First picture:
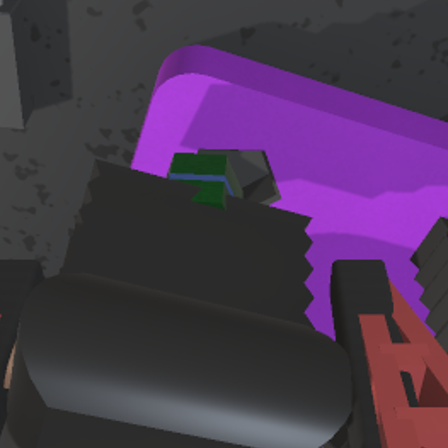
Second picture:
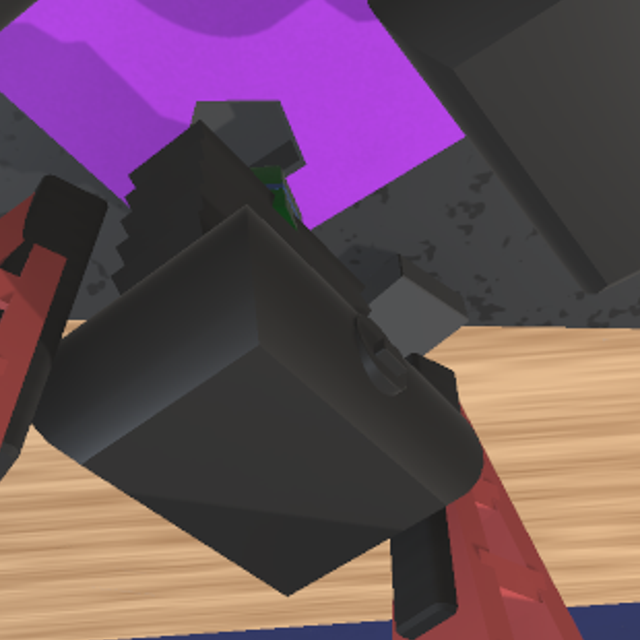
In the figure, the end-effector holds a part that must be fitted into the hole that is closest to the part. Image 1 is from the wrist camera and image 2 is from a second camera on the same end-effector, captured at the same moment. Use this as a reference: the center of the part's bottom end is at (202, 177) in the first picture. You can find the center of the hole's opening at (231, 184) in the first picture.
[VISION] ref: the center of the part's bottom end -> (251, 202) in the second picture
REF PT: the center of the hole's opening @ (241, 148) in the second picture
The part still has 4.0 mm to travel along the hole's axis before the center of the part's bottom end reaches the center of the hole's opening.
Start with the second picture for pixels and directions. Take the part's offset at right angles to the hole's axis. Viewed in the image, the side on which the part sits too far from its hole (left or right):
Right
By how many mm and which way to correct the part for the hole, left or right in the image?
2.1 mm left
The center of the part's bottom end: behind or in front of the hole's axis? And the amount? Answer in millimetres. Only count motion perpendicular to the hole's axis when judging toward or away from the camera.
Behind, 6.3 mm
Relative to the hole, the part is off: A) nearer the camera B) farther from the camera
B
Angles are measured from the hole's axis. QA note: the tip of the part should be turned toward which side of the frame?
Right
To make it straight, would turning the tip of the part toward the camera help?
Yes
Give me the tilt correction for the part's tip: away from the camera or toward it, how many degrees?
Toward the camera, 4°
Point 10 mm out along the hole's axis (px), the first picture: (229, 222)
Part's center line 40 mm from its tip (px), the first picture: (169, 399)
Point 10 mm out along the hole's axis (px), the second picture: (237, 189)
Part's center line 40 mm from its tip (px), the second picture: (269, 416)
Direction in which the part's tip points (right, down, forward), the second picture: [-0.13, -0.52, 0.85]
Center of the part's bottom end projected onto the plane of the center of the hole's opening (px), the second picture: (253, 185)
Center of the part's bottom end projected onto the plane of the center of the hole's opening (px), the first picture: (203, 163)
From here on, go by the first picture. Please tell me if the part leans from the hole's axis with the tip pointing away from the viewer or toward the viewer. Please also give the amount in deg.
Toward, 6 degrees
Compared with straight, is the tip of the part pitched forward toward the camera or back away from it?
The tip is pitched forward toward the camera.
